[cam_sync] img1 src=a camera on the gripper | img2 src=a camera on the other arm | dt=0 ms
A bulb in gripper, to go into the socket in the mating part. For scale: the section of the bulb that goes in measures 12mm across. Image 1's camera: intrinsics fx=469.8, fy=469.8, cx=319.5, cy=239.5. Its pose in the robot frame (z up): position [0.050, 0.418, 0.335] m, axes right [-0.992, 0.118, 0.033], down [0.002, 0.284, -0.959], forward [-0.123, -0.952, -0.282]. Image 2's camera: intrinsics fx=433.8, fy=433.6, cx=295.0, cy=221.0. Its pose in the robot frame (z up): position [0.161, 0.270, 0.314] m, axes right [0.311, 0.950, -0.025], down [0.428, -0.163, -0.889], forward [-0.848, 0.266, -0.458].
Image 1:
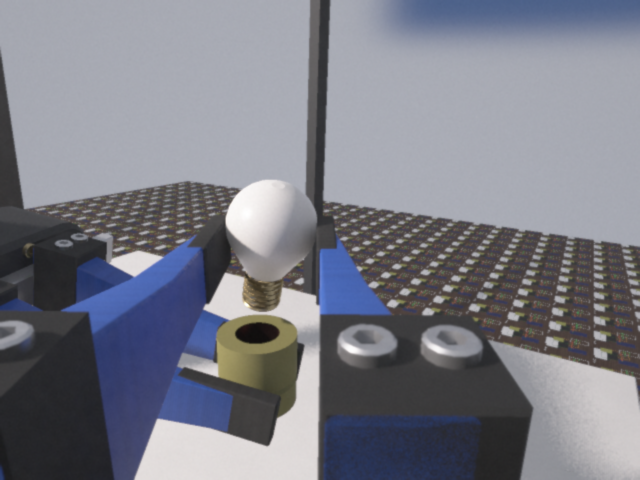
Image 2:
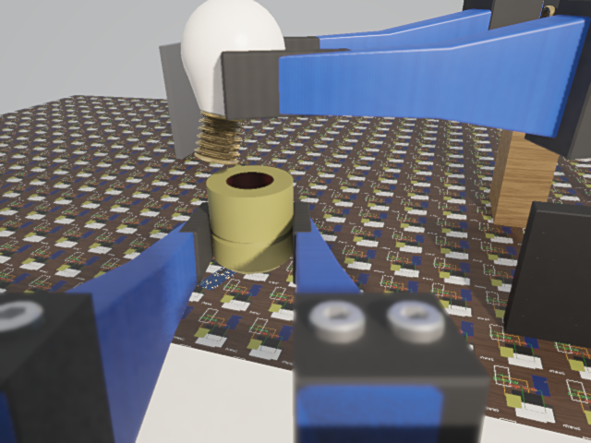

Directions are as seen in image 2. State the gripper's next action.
Swing the bulb's rear end 14 degrees to the left and 10 degrees toward the viewer, pivoting on its leading end. Move the bulb 8.6 mm to the right. Then push it straight in.
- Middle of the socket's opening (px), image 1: (257, 332)
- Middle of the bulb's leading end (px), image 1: (260, 300)
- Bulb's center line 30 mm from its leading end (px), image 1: (273, 216)
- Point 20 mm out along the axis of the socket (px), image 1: (256, 269)
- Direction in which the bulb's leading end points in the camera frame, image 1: [-0.18, 0.83, 0.52]
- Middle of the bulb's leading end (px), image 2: (216, 159)
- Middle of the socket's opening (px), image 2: (250, 180)
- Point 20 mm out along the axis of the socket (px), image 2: (246, 106)
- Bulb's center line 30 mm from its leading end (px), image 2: (235, 40)
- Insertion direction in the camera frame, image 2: [0.00, 0.89, 0.46]
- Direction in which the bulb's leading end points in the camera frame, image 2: [-0.21, 0.94, 0.26]
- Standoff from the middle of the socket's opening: 6.5 mm
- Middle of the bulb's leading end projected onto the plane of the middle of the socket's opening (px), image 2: (218, 182)
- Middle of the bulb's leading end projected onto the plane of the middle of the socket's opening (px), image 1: (261, 319)
